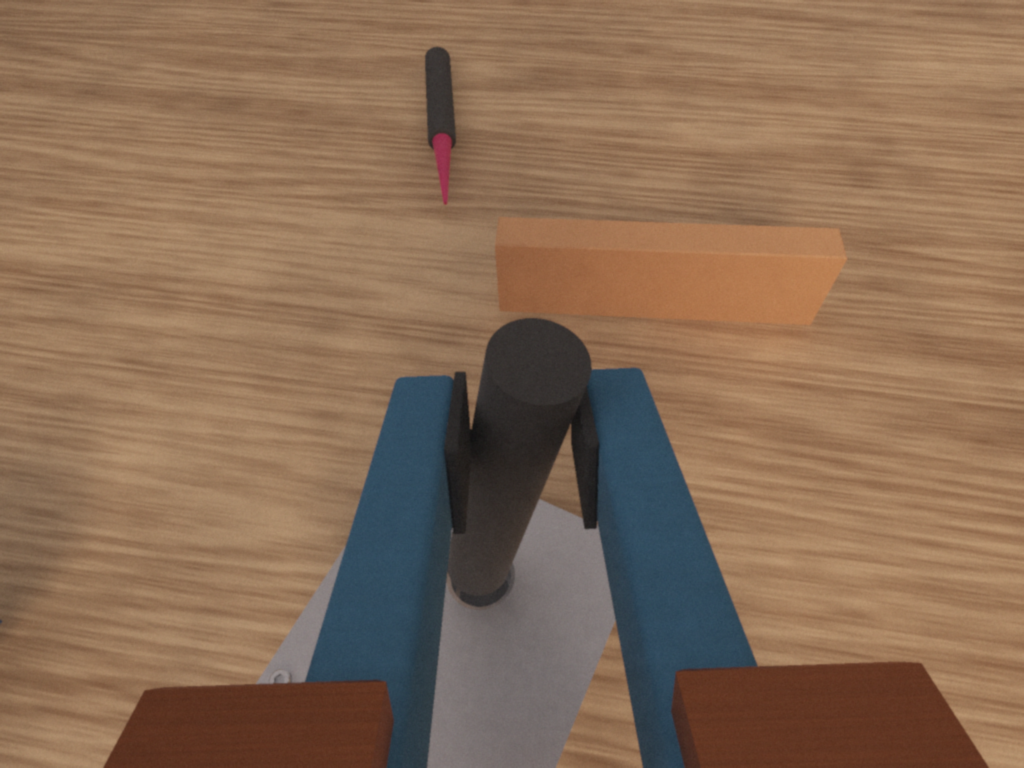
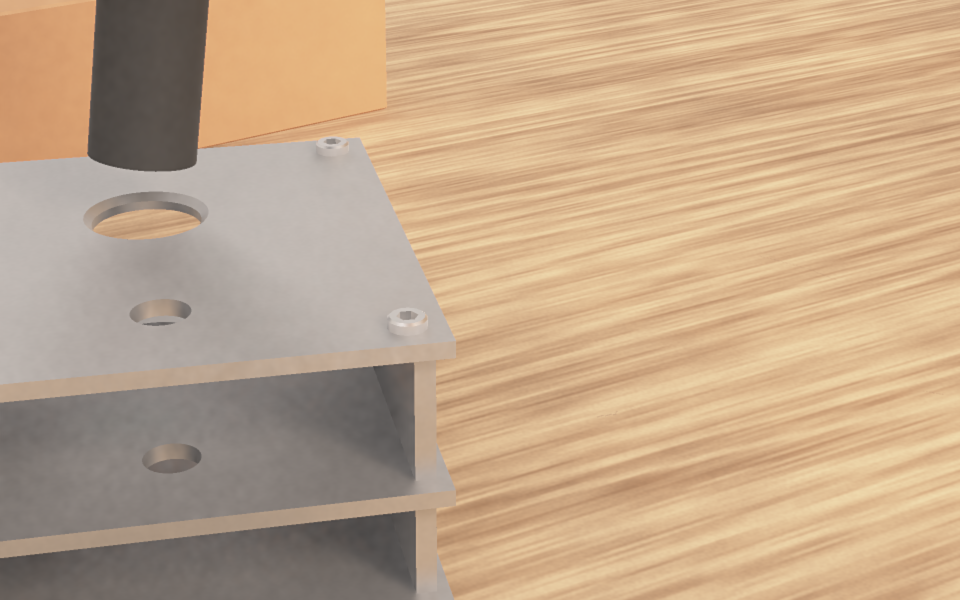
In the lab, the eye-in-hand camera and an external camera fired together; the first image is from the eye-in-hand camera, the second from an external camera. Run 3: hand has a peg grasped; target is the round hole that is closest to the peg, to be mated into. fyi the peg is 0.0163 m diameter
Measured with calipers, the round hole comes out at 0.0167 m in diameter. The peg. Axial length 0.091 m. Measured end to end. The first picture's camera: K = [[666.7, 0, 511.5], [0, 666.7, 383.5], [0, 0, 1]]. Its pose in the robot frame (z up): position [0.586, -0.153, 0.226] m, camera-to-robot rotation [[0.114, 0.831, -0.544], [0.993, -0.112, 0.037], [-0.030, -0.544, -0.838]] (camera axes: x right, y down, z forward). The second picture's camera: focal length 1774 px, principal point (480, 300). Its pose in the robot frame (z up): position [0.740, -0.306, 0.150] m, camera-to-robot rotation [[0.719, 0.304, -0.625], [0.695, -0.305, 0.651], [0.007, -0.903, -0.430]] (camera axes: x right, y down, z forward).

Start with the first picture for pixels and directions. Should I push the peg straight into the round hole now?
No. Tilt the peg's tail end 10.0 degrees left, pivoting on its leading end. Then slide it straight in.
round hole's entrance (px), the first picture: (480, 574)
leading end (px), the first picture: (477, 564)
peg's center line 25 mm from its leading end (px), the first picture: (488, 527)
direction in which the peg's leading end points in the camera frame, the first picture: [-0.14, 0.56, 0.82]
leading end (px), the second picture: (142, 157)
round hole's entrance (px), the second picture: (146, 214)
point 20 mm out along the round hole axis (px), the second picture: (136, 90)
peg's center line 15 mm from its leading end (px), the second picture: (149, 59)
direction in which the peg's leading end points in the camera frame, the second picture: [-0.12, 0.94, 0.31]
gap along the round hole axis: 9.5 mm
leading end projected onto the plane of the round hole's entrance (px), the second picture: (146, 215)
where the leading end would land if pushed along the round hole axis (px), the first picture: (480, 575)
